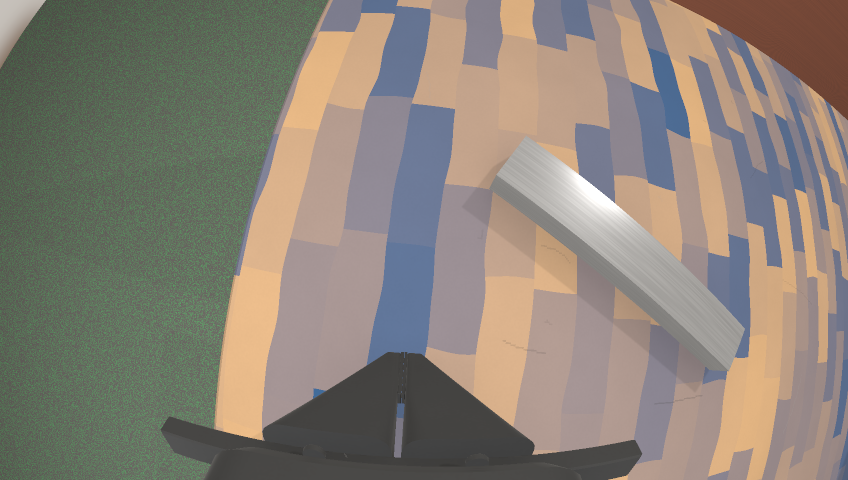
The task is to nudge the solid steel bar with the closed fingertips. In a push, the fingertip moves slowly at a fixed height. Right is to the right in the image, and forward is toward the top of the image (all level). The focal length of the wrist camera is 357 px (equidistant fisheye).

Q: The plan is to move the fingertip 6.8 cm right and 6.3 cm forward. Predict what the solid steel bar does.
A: It slides, and turns clockwise by about 20° (seen from above).
